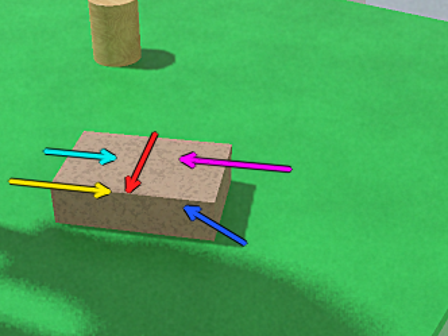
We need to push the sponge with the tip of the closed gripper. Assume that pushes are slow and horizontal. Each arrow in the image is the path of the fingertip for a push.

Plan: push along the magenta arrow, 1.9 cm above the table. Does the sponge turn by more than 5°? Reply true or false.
true
